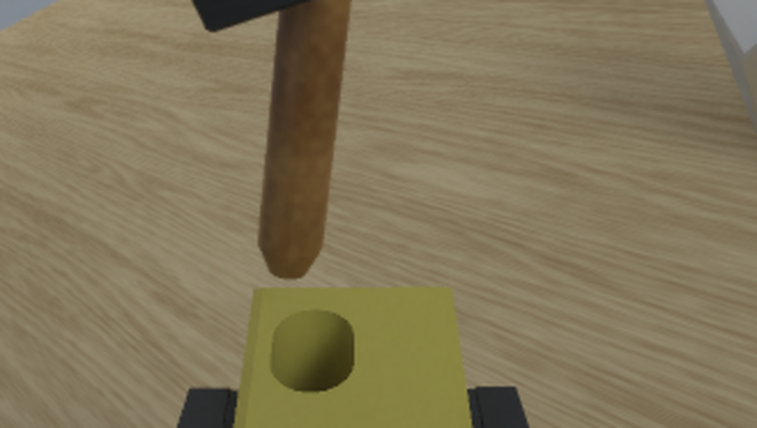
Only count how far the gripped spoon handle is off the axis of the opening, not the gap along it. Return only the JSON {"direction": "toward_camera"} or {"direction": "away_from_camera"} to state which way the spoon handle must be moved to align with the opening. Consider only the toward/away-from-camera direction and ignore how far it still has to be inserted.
{"direction": "toward_camera"}
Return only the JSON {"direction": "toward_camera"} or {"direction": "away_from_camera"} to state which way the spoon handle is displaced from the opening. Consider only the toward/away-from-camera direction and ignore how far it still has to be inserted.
{"direction": "away_from_camera"}
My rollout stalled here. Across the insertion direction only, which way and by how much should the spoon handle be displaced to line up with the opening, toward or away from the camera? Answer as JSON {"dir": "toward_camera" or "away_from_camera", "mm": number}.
{"dir": "toward_camera", "mm": 2.4}
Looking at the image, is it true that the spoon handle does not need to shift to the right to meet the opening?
No
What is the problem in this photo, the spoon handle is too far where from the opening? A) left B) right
A
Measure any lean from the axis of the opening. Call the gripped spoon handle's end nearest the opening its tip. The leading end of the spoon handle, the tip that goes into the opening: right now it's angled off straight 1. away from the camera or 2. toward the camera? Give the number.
2
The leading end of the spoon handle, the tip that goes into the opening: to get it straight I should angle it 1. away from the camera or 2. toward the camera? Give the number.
1
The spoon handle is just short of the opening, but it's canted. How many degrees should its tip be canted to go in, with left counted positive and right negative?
-7°
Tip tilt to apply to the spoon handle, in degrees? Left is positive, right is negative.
-7°
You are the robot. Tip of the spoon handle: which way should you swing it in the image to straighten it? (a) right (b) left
a
